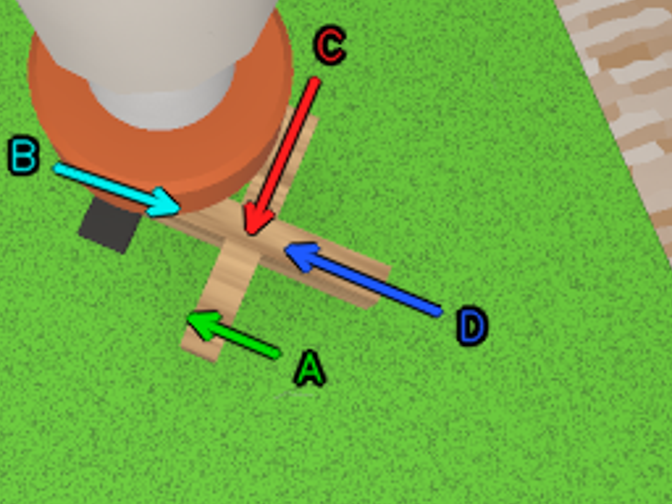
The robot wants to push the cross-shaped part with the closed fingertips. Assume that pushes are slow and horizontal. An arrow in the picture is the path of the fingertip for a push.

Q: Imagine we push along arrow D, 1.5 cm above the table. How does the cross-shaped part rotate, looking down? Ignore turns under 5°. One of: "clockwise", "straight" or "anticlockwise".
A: straight
